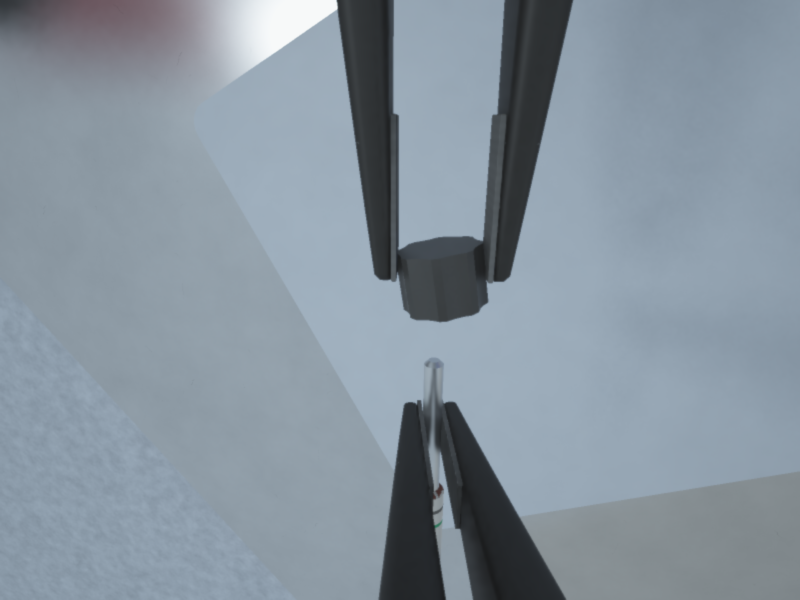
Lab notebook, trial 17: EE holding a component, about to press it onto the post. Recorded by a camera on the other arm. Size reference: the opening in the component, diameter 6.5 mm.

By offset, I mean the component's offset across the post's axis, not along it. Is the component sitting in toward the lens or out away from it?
in

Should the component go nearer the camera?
No

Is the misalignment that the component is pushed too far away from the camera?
No

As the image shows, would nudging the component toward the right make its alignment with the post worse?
Yes

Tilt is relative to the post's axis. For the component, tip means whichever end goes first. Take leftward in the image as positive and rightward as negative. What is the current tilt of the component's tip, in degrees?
-9°
